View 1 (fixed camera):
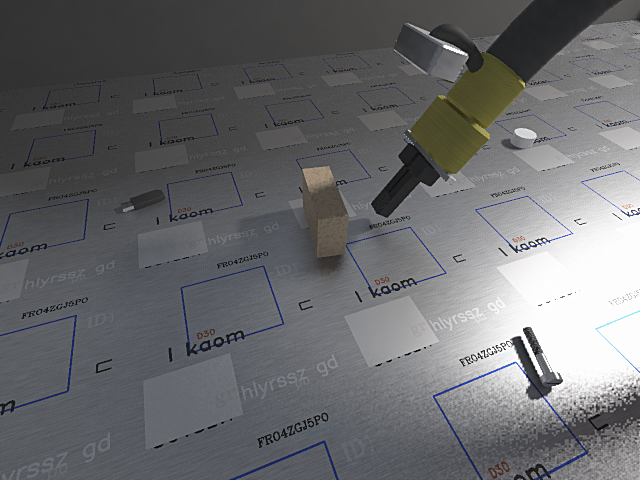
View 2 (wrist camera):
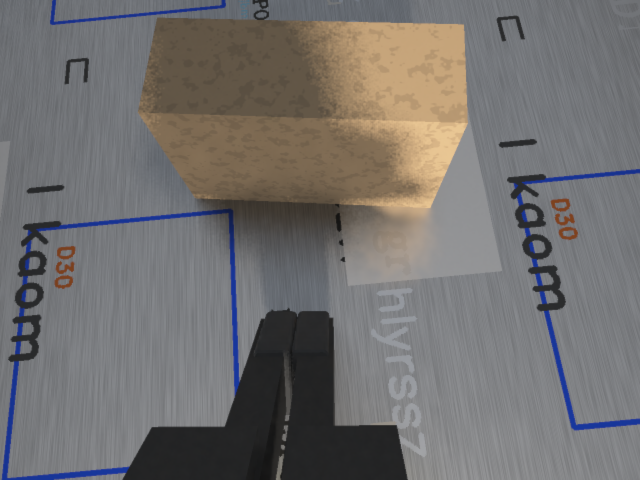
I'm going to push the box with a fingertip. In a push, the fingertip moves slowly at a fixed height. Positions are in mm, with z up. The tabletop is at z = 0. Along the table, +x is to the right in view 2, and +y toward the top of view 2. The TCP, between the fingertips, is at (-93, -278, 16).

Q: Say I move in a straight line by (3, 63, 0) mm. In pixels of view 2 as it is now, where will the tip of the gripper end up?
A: (311, 149)

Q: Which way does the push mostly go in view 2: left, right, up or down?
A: up

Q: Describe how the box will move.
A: It slides along with almost no turn.

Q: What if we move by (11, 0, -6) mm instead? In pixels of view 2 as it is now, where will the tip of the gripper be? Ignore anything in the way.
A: (337, 341)

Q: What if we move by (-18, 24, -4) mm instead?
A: (245, 263)
